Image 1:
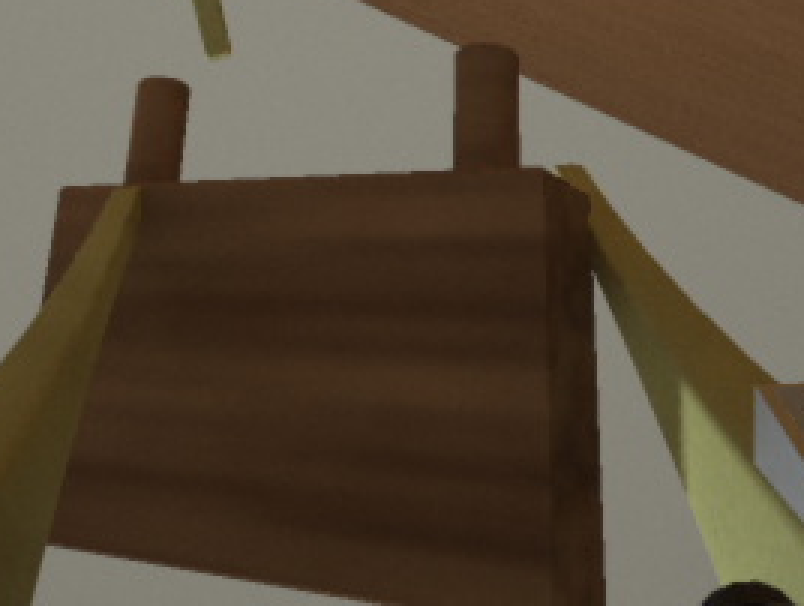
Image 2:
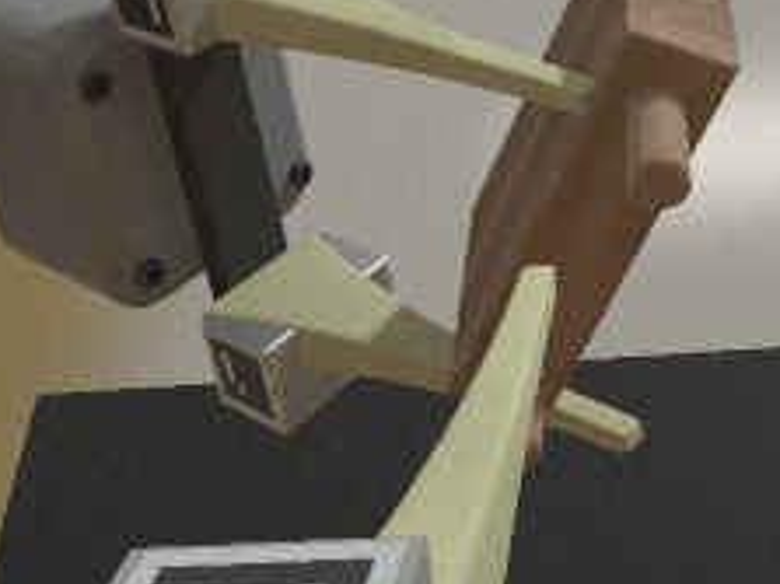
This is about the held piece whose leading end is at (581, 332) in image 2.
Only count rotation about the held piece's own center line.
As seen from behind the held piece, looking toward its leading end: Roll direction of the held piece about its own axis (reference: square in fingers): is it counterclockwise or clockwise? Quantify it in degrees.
counterclockwise, 29°

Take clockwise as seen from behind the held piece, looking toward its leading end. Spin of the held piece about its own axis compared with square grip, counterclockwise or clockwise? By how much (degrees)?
counterclockwise, 29°
